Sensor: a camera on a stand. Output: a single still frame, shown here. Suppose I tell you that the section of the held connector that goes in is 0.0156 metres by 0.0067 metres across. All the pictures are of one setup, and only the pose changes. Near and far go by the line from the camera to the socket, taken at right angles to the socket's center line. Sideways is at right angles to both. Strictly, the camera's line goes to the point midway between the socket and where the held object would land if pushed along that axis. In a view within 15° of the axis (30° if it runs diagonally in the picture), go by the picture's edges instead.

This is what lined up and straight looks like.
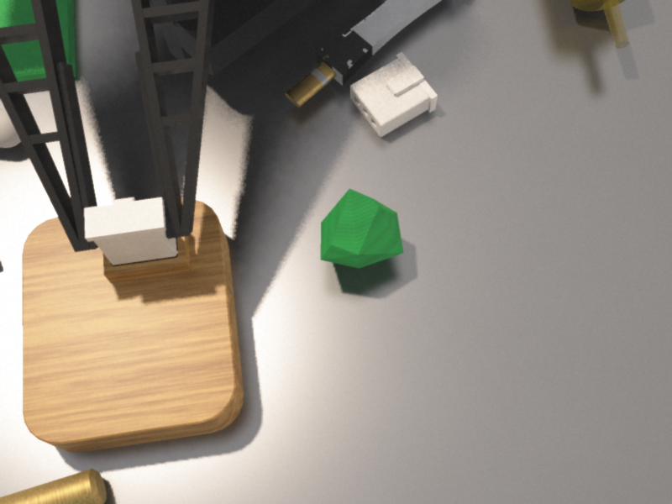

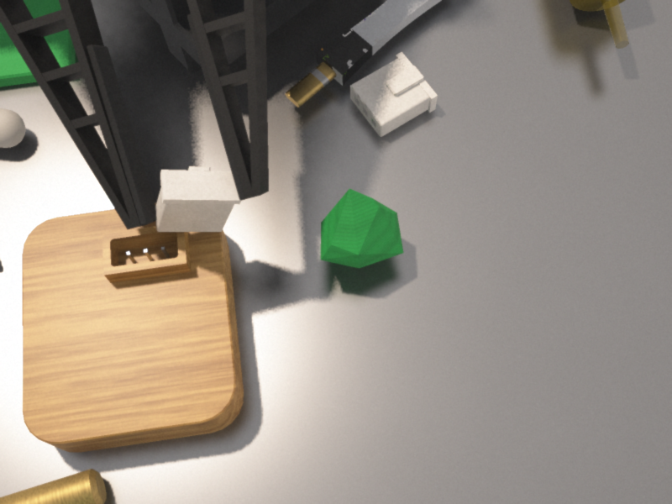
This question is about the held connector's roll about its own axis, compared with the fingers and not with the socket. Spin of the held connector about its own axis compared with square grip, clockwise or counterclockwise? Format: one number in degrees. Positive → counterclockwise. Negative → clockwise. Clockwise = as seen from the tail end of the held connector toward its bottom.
-0.3

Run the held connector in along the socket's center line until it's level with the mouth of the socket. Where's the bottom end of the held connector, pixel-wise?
(191, 224)

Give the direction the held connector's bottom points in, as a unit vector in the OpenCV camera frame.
[-0.31, 0.39, 0.87]

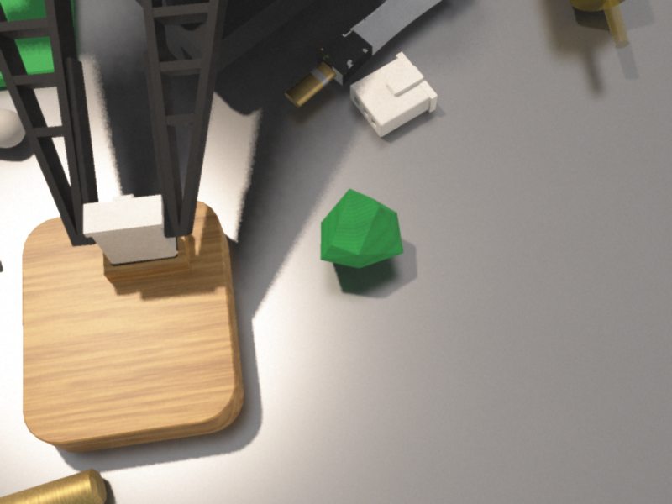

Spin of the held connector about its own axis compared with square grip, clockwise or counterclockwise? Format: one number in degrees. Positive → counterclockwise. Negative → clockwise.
2.0

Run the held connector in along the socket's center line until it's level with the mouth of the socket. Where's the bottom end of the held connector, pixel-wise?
(144, 248)

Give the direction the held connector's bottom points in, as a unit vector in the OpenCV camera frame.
[0.05, 0.41, 0.91]

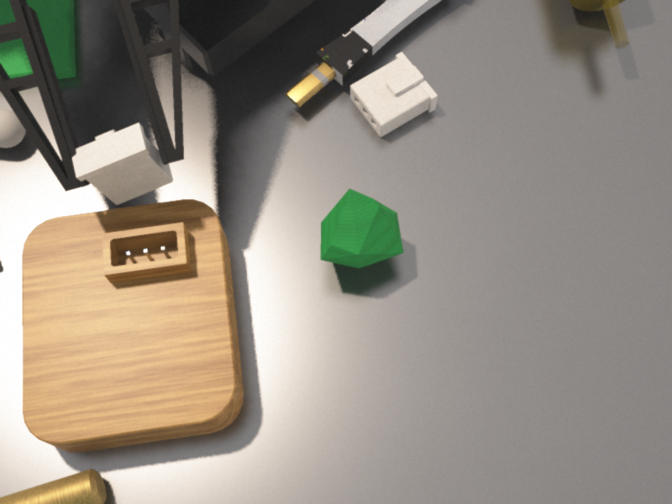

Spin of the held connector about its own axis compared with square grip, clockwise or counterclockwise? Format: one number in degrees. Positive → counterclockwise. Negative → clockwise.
-0.2

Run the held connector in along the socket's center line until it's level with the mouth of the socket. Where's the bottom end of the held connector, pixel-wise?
(144, 185)

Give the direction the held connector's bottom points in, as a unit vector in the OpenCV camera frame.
[0.22, 0.33, 0.92]
